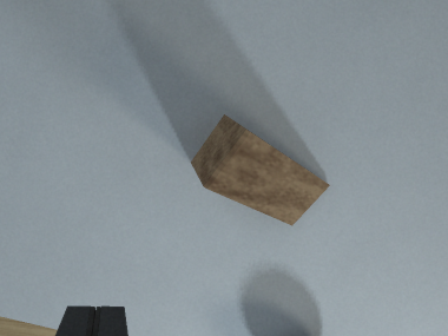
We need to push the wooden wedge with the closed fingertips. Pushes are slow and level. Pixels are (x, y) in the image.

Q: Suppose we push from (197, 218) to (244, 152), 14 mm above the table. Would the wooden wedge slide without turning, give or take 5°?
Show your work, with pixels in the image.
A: In the image, it goes mostly up.
The center of mass is at (252, 171).
The push's line passes left of the center of mass.
Pushing up, left of the center of mass, turns it clockwise.
Answer: No
